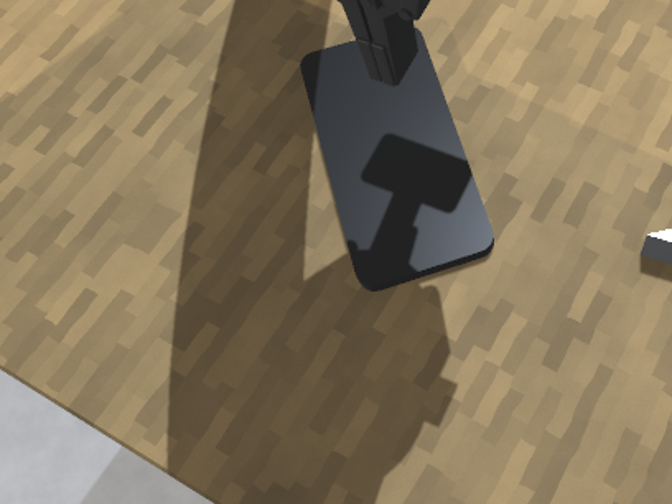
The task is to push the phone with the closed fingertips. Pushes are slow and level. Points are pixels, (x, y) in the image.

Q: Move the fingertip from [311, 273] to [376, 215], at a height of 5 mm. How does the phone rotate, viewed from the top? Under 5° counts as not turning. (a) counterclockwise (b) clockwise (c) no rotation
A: a
